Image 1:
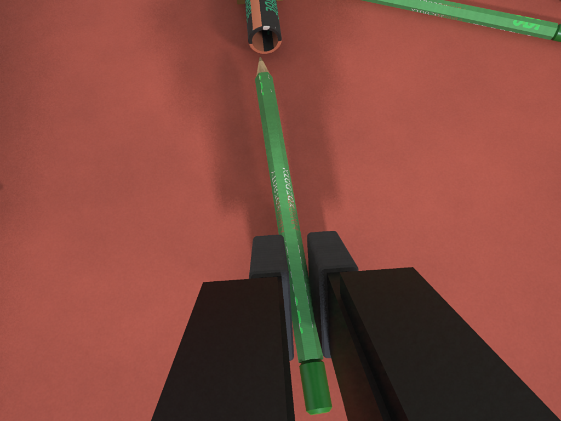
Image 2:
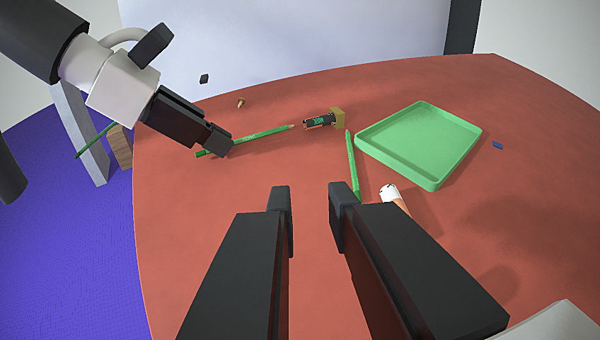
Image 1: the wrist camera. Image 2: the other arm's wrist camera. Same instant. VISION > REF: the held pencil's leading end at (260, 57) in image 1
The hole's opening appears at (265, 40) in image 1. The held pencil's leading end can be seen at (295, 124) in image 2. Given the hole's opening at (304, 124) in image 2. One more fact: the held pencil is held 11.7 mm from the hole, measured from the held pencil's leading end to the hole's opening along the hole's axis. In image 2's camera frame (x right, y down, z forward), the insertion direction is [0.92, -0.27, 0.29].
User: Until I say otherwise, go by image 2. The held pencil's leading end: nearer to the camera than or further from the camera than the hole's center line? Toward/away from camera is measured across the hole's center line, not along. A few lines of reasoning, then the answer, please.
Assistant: Image 2: leading end at (295, 124), hole at (304, 124)
Image 1: leading end at (260, 57), hole at (265, 40)
Let g be the gap along the axis, d the offset away from image 2's camera, and s the offset downward in image 2
s ≈ -2.7 mm
In image 2 it looks 11.6 mm out along the axis: 0.94 g + 0.35 d = 11.6
In image 1 it looks -2.8 mm across the axis (right is positive): -0.86 d + 0.51 s = -2.8
Solving: g = 11.7 mm, d = 1.7 mm
Answer: further

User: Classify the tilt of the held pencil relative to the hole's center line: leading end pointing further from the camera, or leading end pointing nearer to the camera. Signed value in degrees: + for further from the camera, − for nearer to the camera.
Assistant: 2

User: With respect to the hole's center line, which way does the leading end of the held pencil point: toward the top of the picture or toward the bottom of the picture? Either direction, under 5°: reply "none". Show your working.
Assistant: Leading end at (295, 124)
50 mm back along its center line: (260, 135)
If it were straight, that would be at (260, 133)
The difference has a component of 1.3 px toward the bottom of the picture
At about 0.78 px/mm, that's 1.3 / 0.78 = 1.7 mm
Its tail end leans asin(1.7 / 50) = 2° that way, so its leading end points toward the top of the picture
Answer: none
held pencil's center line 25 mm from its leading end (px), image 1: (267, 102)
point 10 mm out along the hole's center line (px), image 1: (266, 56)
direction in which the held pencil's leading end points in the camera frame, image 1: [-0.14, -0.87, 0.47]
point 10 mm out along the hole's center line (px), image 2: (298, 126)
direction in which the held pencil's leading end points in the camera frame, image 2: [0.90, -0.31, 0.31]
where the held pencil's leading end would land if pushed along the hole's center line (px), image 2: (303, 123)
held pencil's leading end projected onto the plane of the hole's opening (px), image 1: (258, 38)

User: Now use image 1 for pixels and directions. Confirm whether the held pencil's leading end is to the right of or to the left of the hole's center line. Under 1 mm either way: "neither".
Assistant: left
